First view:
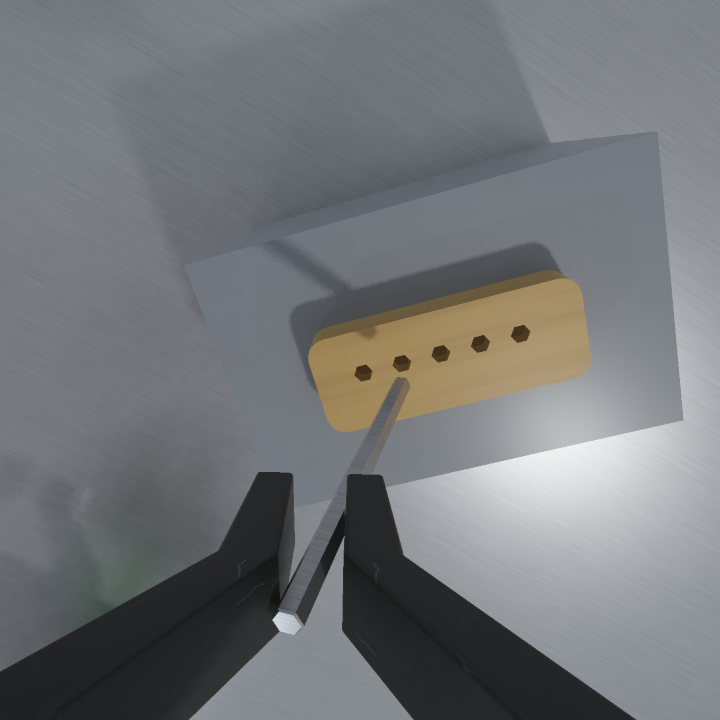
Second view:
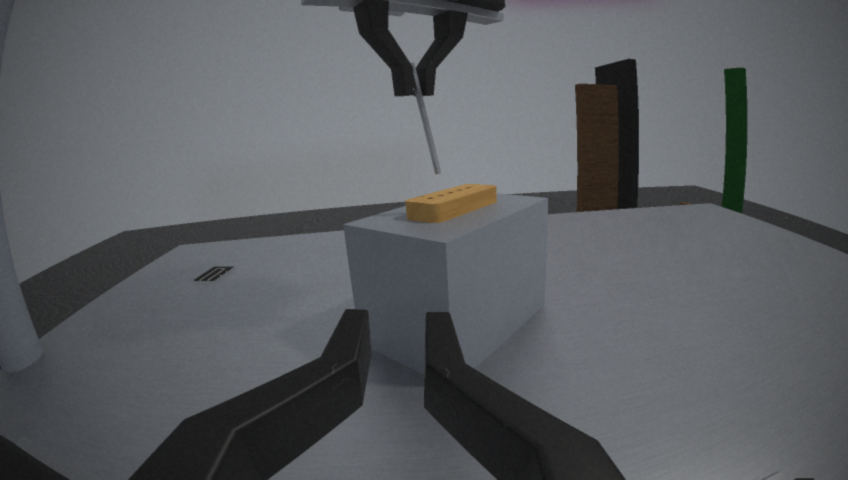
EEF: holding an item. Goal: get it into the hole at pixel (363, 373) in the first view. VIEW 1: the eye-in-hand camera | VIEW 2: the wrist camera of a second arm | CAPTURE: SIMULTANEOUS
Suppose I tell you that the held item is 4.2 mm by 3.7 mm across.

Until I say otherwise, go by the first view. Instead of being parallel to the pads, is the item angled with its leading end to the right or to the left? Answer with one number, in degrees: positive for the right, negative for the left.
15
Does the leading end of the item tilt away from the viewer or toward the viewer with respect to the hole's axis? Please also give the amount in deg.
3° toward
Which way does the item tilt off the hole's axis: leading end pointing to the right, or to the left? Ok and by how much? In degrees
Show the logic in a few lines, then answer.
Leading end at [401, 384]
50 mm back along its center line: [331, 530]
If it were straight, that would be at [418, 520]
The difference has a component of 88.1 px to the left
At about 7.09 px/mm, that's 88.1 / 7.09 = 12.4 mm
Its rear end leans asin(12.4 / 50) = 14° that way, so its leading end points to the right
So: 14° right
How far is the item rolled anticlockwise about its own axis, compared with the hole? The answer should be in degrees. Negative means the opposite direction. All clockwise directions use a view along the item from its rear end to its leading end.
-17
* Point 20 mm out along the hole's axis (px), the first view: [361, 406]
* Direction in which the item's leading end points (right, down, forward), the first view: [0.27, -0.39, 0.88]
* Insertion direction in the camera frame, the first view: [0.02, -0.34, 0.94]
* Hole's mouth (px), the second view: [429, 198]
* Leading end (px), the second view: [438, 173]
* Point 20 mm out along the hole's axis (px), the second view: [427, 164]
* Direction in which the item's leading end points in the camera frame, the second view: [0.24, 0.86, 0.45]
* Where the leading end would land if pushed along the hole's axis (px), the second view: [439, 195]
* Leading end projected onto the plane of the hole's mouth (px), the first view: [399, 363]
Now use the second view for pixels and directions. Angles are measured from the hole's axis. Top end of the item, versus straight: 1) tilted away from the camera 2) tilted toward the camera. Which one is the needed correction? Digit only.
1
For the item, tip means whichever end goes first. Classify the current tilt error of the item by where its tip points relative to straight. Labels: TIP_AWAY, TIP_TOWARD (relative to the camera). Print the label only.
TIP_AWAY
